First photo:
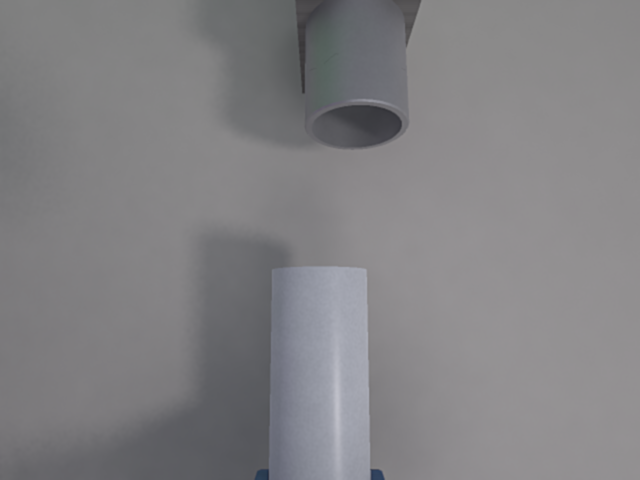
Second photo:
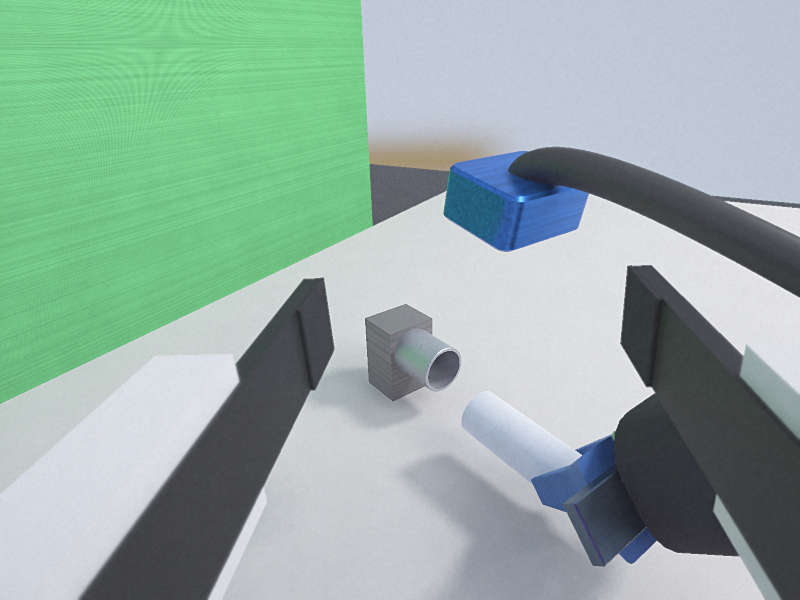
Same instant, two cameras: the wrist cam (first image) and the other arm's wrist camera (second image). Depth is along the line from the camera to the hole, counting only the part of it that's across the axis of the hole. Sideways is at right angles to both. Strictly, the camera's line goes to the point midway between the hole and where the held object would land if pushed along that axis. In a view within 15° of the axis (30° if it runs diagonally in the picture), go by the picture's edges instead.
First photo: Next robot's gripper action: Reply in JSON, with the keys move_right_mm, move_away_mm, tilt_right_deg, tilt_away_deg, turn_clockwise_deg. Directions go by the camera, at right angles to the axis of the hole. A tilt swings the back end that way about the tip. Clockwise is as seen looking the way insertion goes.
{"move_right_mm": 10.4, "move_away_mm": -1.4, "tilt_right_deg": 0, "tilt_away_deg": -3, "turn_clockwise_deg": 0}
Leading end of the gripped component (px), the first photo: (319, 270)
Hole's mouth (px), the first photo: (356, 128)
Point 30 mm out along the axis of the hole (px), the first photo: (358, 232)
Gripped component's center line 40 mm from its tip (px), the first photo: (319, 429)
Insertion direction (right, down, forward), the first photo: [0.00, -0.98, 0.20]
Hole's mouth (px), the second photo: (444, 370)
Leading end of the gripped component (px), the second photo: (478, 411)
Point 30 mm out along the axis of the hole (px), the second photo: (479, 392)
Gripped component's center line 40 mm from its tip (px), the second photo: (536, 455)
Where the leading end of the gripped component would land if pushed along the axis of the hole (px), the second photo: (431, 378)
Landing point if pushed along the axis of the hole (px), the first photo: (319, 131)
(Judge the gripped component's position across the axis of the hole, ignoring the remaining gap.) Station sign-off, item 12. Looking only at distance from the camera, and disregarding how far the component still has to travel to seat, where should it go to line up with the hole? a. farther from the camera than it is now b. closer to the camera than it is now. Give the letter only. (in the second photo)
a
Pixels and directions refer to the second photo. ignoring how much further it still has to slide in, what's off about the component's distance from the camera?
it's too close
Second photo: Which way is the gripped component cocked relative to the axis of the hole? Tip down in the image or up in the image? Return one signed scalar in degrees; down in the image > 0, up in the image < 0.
-2
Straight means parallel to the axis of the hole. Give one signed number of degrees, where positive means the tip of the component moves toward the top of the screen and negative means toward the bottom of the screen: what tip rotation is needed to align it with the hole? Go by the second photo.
-2
